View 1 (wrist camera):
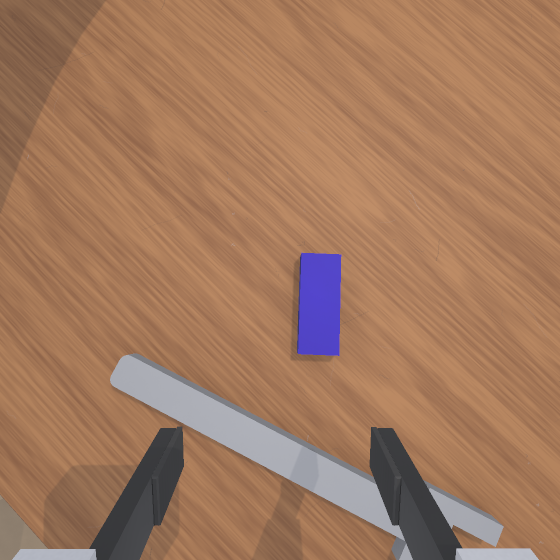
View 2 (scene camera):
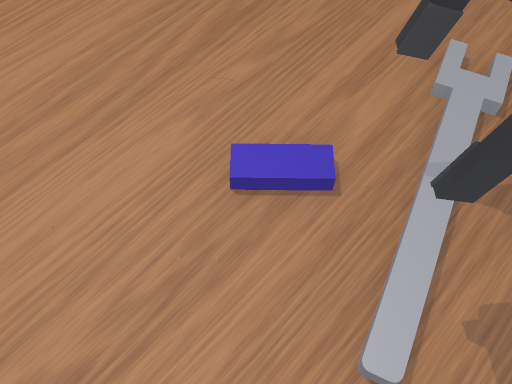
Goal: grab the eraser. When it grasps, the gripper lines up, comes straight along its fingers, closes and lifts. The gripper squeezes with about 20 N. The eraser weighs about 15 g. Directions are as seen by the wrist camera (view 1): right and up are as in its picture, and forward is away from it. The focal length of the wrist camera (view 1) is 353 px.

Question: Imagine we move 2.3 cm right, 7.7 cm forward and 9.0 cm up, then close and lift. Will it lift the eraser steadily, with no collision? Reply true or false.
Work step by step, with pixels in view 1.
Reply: Open fingertips: [258, 233] and [376, 234]
Their height above the table: 1.4 cm
Way in: clear.
Between the pads: nothing. They close 0.3 cm to the side of it.
Answer: false
